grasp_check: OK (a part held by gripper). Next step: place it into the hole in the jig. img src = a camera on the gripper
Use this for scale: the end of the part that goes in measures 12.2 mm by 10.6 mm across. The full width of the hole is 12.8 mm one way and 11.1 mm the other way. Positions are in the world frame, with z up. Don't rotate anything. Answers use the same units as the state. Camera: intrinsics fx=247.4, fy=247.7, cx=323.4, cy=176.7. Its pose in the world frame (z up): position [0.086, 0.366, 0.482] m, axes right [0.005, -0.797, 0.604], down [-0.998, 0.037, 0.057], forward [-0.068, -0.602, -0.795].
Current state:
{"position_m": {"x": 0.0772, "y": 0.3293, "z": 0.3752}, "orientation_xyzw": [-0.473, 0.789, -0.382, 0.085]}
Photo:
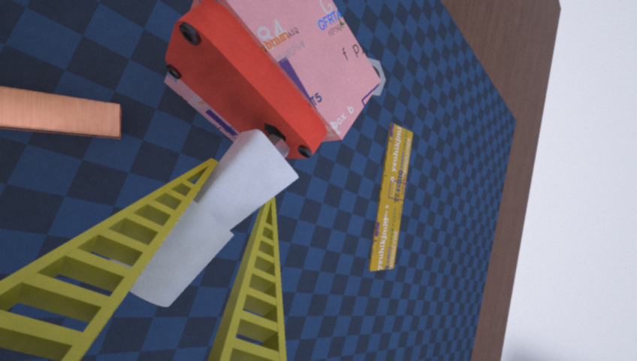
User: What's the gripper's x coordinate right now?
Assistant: 0.0772
